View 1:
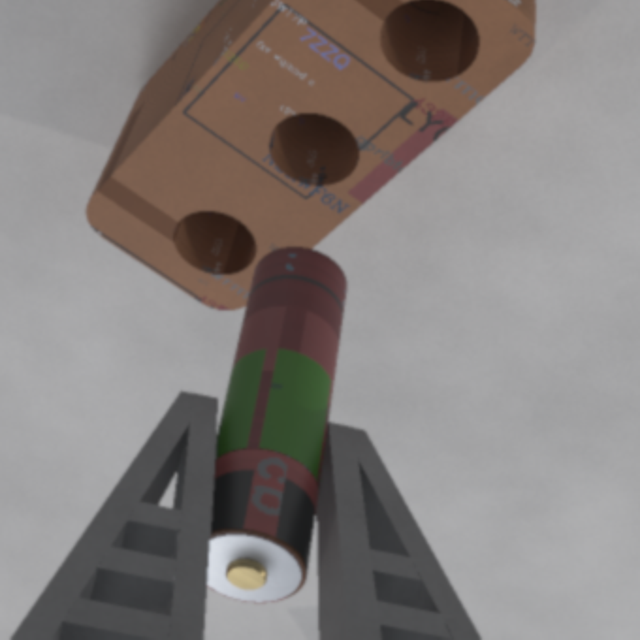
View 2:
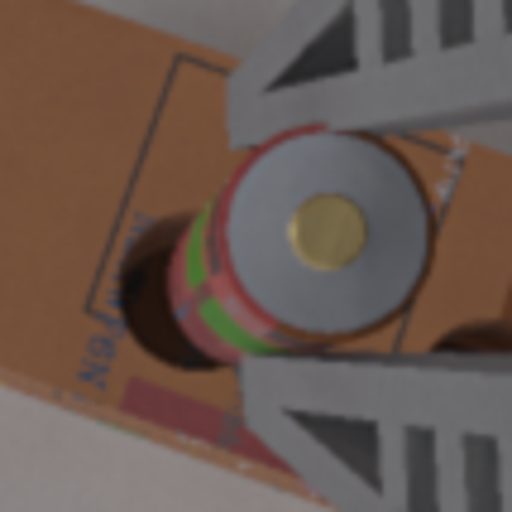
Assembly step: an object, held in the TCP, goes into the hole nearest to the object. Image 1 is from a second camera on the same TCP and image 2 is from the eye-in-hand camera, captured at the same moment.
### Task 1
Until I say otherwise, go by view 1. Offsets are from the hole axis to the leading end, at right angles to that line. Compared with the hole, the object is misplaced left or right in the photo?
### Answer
Right

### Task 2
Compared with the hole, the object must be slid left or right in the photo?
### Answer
Left

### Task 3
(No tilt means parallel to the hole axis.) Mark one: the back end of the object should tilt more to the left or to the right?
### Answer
left

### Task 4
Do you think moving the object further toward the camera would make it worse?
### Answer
Yes
